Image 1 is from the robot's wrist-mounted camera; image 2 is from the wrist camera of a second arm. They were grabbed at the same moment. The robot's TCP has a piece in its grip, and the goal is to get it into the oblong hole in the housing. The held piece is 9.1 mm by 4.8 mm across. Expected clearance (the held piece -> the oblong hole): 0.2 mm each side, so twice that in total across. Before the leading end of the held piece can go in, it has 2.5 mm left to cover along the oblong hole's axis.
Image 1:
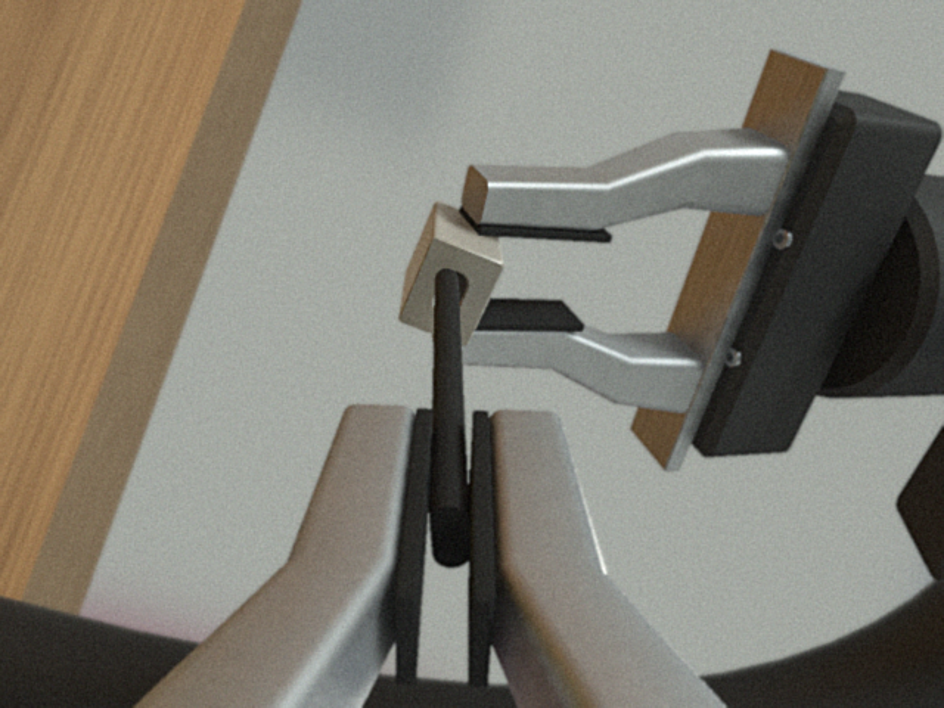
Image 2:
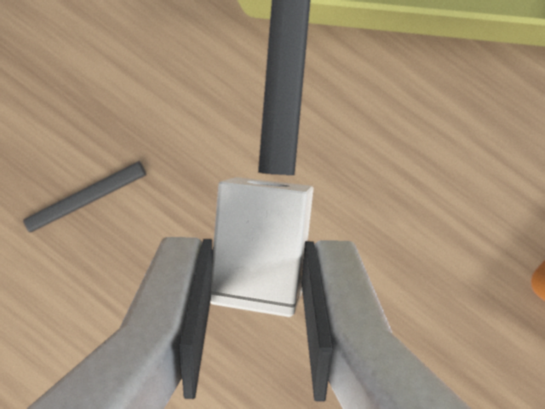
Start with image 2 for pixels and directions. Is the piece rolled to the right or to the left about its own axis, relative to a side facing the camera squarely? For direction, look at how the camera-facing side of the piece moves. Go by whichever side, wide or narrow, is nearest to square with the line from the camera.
right
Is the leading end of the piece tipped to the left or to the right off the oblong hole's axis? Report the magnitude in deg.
0.9° right
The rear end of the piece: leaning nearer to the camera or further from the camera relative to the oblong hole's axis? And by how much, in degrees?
0.8° nearer
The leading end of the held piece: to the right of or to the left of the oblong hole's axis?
right
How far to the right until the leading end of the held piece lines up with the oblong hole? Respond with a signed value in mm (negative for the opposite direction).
-2
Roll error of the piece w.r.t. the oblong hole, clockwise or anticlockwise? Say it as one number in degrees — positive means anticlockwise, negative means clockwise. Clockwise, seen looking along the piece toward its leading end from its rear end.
26.2
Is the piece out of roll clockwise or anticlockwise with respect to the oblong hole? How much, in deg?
26.2° anticlockwise
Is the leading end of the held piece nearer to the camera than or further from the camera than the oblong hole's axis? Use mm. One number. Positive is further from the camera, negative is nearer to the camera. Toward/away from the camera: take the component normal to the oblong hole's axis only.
1
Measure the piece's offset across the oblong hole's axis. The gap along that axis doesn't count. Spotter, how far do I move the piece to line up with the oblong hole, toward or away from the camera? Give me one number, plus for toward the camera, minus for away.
+1 mm
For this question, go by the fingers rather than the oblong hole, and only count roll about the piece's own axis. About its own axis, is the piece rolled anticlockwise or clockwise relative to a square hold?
anticlockwise
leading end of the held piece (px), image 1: [447, 289]
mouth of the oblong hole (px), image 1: [450, 293]
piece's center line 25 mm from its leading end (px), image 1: [447, 342]
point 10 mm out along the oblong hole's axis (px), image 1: [450, 312]
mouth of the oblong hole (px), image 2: [268, 183]
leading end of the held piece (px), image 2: [276, 173]
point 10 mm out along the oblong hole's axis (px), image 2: [272, 141]
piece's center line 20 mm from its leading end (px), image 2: [283, 88]
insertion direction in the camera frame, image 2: [-0.10, 0.99, 0.12]
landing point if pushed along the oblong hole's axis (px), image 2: [275, 184]
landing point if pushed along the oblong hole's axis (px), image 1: [447, 284]
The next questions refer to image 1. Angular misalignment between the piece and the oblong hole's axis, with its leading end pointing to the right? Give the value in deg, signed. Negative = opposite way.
-0.5
